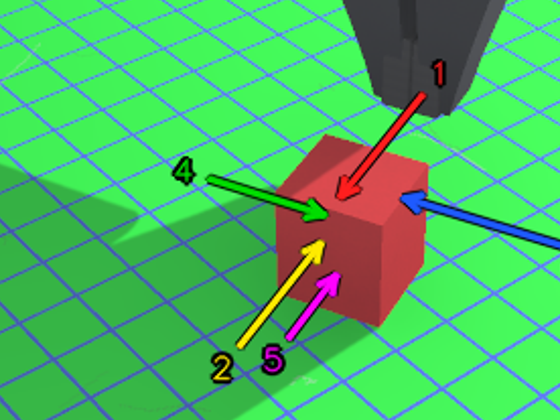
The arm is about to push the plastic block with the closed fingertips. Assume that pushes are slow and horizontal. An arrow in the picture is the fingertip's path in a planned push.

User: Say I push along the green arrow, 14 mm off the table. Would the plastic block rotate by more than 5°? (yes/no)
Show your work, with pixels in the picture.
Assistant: The push goes from [209, 179] to [323, 214].
In the picture, it goes mostly right.
The center of mass is at [352, 229]. Projected to the push's height, it's at [352, 223].
The push's line passes through the center of mass.
Pushing right, through the center of mass, slides it with almost no turn.
Answer: no
